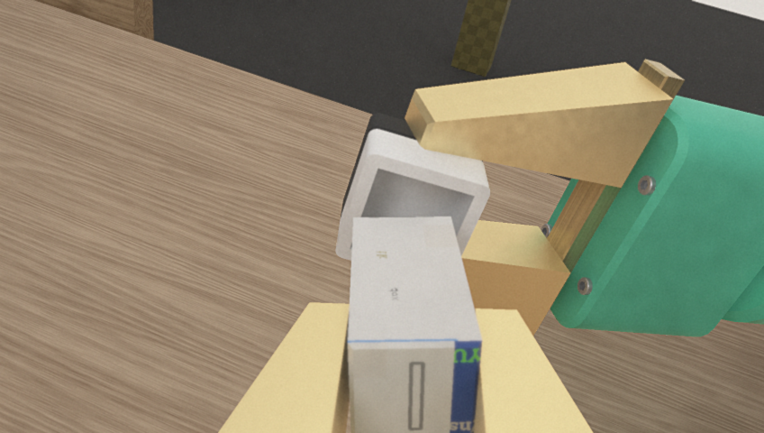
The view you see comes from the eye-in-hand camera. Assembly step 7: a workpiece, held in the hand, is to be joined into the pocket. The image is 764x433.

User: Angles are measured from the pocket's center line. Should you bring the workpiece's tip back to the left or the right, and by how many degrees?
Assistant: The right, 3°
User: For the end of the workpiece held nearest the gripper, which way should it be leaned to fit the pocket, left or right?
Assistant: left
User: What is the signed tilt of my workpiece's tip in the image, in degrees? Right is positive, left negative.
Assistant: -3°
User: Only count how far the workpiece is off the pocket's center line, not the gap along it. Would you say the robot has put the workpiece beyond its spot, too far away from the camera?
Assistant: Yes
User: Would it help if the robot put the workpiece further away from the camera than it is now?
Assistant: No
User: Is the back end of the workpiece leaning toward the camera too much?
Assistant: Yes
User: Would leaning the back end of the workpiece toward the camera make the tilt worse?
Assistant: Yes
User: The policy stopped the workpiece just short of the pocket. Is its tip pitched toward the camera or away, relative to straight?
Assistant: Its tip is pitched away from the camera.
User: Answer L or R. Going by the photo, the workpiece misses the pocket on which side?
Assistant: L
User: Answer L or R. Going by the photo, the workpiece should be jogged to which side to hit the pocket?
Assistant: R
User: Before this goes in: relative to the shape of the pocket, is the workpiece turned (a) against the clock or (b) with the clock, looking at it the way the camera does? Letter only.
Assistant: a
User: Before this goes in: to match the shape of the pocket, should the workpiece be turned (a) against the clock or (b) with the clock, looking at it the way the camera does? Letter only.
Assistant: b
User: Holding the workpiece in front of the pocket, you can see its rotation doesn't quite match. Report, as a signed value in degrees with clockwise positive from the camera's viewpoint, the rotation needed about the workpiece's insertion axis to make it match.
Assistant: +18 degrees
